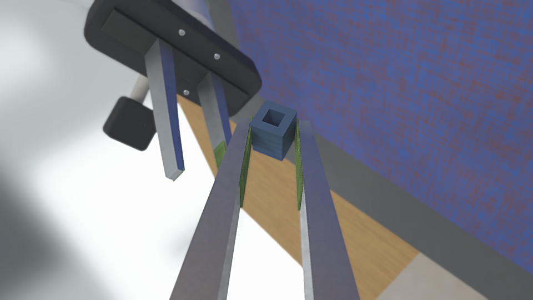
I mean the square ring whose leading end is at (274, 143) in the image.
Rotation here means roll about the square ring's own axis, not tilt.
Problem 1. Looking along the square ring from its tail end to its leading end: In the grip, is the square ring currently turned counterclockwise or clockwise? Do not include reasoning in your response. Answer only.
Clockwise

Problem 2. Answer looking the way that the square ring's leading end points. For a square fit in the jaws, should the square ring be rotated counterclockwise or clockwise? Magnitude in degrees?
Counterclockwise, 23 degrees

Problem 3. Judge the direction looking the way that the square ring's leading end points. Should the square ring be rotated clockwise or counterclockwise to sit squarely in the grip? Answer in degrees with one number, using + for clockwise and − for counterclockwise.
-23

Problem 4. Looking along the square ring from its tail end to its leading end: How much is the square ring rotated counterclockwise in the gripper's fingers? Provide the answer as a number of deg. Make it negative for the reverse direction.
-23

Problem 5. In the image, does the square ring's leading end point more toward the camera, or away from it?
Away
